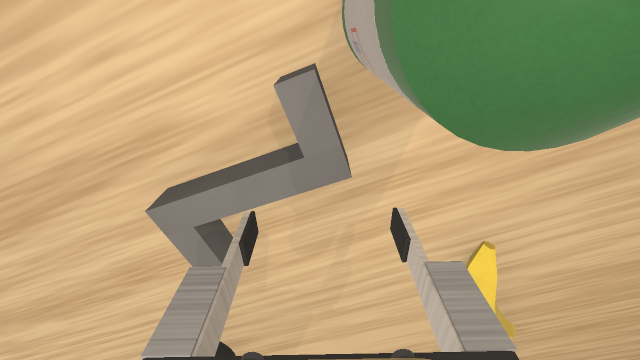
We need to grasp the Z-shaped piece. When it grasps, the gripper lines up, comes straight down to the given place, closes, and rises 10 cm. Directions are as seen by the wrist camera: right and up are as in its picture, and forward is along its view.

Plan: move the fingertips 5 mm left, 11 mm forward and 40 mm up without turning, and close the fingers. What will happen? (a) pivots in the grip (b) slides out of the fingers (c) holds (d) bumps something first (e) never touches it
c

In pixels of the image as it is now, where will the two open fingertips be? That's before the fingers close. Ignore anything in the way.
(253, 145) and (376, 141)

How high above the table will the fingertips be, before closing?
18 mm

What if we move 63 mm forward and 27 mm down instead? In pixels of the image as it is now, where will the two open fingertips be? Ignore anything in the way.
(277, 243) and (368, 241)

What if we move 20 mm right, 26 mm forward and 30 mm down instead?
(300, 264) and (412, 261)
